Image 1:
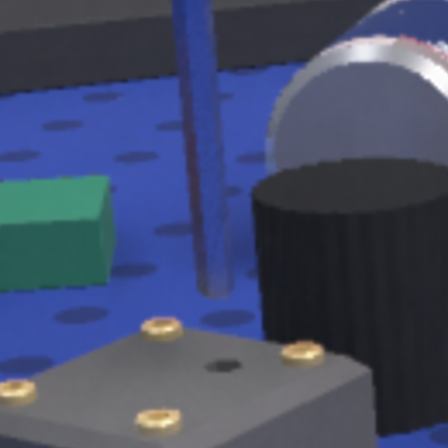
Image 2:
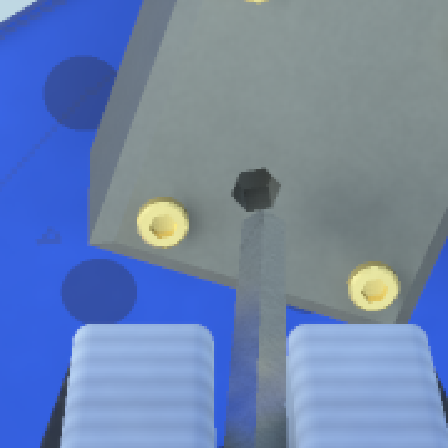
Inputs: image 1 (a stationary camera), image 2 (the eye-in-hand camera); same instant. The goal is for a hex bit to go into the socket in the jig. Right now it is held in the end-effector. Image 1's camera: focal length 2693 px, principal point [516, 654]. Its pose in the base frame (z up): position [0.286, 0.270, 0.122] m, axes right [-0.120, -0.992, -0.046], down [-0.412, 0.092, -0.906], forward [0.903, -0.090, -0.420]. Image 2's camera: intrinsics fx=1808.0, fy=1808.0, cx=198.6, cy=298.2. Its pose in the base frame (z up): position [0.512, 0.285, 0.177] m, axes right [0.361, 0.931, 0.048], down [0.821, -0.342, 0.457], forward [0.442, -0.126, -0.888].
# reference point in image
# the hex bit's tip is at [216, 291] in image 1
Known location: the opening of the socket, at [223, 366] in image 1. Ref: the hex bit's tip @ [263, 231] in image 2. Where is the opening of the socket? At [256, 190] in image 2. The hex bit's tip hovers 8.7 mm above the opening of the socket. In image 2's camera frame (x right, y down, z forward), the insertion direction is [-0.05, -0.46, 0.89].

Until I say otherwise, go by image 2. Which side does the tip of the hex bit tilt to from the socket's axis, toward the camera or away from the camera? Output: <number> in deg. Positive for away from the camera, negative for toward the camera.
12
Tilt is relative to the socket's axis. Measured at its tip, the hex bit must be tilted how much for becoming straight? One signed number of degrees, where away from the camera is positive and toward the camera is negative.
-12°
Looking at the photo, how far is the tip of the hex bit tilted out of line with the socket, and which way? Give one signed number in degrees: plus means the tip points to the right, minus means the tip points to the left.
3°
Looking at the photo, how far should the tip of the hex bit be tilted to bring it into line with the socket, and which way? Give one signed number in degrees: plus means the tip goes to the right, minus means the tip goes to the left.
-3°
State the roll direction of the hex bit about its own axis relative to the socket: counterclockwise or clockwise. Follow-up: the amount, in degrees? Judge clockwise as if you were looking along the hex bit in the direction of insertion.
Counterclockwise, 20°
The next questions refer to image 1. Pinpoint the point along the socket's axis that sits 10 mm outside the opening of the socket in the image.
[214, 281]
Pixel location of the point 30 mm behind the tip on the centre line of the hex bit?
[195, 42]
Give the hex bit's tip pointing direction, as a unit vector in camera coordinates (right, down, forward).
[0.01, 0.80, 0.61]
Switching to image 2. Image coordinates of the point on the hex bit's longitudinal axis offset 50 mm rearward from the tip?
[256, 424]
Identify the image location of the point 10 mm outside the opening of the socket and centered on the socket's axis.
[264, 236]
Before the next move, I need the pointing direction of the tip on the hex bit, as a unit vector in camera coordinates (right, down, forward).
[0.04, -0.27, 0.96]
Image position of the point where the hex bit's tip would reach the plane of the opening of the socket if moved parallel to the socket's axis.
[256, 191]
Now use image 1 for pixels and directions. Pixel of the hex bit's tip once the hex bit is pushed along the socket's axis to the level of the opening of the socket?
[223, 365]
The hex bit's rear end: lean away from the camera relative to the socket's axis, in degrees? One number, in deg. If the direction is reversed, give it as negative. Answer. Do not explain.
-13
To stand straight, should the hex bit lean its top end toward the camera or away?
away
